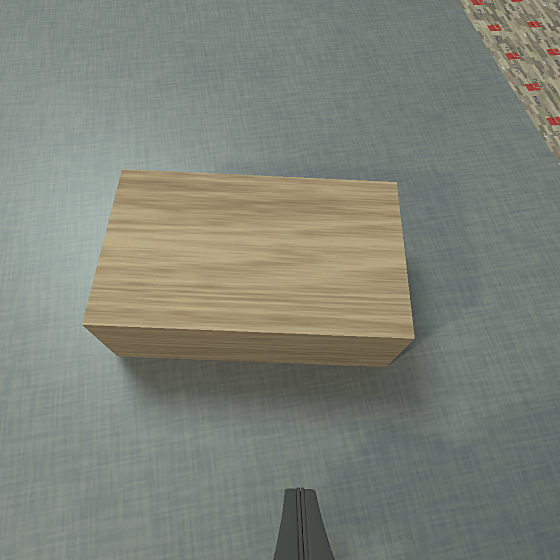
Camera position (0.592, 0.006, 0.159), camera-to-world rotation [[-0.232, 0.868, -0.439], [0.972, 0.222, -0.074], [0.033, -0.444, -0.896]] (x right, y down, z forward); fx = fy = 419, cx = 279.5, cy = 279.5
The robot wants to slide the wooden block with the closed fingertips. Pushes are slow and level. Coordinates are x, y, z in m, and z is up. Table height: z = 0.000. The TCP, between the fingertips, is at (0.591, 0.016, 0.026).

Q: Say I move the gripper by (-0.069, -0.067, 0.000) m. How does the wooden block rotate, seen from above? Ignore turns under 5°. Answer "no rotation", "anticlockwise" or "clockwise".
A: clockwise
